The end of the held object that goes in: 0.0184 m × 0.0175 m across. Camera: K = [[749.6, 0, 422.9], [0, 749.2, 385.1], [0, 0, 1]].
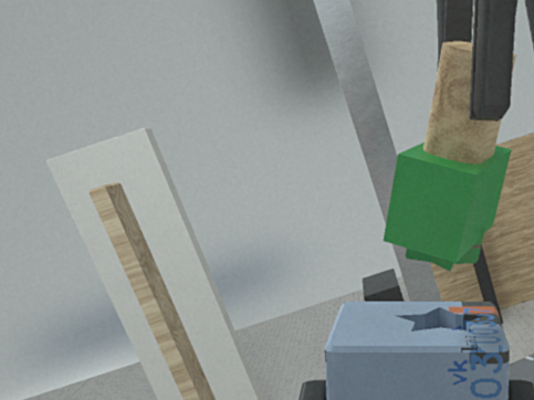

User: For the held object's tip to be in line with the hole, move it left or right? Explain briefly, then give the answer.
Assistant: Tip at [437, 256], hole at [440, 319]
Gap along the axis ≈ 15.8 mm
Pushed straight in, it lands at [436, 320]
Its miss has a component of 3.5 px left
Scale that way ≈ 4.06 px/mm
Offset = 3.5 / 4.06 = 0.9 mm
=> right

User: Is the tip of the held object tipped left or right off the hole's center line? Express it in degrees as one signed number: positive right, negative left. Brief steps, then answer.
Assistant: Tip at [437, 256]
30 mm back along its center line: [464, 128]
If it were straight, that would be at [438, 123]
The difference has a component of 25.8 px right
At about 4.52 px/mm, that's 25.8 / 4.52 = 5.7 mm
Its rear end leans asin(5.7 / 30) = 11° that way, so its tip points left
=> -11

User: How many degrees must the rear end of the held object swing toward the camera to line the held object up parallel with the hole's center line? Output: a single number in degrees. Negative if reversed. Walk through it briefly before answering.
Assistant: If it were straight, the held object would be seen about 79° from end-on
It's seen about 71° from end-on
Its rear end leans 79 - 71 = 8° toward the camera, so its tip points away from the camera
=> -8

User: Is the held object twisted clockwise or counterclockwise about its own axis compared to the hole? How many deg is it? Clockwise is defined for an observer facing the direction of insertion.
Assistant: clockwise, 17°

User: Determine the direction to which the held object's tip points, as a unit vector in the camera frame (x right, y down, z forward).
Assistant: [-0.19, 0.86, 0.48]

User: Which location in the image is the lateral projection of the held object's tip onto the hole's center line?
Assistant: [440, 256]
